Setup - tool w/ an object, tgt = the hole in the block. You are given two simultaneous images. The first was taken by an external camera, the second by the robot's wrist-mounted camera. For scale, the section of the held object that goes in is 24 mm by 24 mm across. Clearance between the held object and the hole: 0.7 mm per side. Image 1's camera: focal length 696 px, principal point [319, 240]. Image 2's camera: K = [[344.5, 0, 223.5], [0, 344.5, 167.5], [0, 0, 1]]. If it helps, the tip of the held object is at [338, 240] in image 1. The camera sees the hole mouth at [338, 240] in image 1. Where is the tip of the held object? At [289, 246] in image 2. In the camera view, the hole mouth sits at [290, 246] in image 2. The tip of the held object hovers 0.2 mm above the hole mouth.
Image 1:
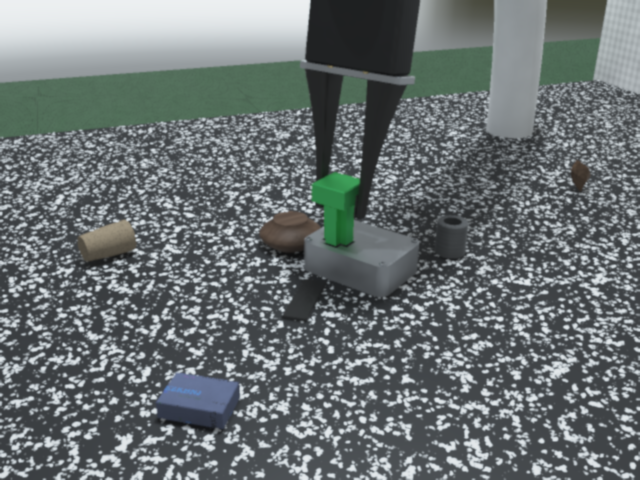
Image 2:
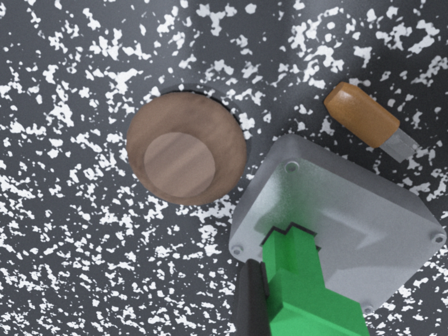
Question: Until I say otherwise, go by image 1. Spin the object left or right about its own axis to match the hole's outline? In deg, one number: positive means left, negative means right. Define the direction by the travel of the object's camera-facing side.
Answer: 0
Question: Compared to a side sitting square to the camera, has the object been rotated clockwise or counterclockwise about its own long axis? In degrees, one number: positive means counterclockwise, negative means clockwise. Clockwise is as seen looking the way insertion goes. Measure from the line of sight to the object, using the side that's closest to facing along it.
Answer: -35
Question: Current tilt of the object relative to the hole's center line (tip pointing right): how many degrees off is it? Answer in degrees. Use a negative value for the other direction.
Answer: 0
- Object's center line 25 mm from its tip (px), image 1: [338, 214]
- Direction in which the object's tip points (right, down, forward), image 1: [0.00, 0.89, 0.46]
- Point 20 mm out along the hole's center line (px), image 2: [293, 276]
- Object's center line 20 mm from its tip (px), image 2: [292, 276]
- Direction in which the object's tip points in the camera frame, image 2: [0.10, -0.45, 0.89]
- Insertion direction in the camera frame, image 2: [0.10, -0.44, 0.89]
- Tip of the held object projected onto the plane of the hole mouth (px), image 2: [289, 246]
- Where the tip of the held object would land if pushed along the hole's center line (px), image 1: [338, 240]
